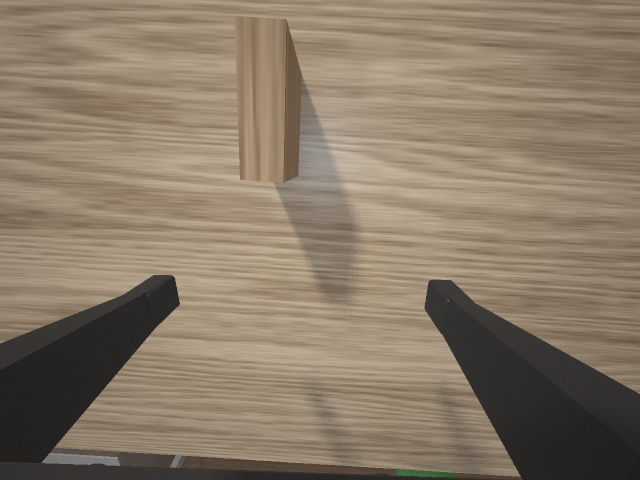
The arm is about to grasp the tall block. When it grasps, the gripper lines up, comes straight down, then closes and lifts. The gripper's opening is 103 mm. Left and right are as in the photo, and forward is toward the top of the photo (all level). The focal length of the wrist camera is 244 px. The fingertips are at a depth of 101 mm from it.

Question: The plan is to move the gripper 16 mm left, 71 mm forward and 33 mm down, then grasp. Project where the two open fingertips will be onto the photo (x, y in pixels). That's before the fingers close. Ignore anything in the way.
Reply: [156, 118] and [381, 119]

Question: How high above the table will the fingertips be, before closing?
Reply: 52 mm

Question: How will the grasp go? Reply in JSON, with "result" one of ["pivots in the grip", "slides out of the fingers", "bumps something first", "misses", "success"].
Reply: {"result": "success"}
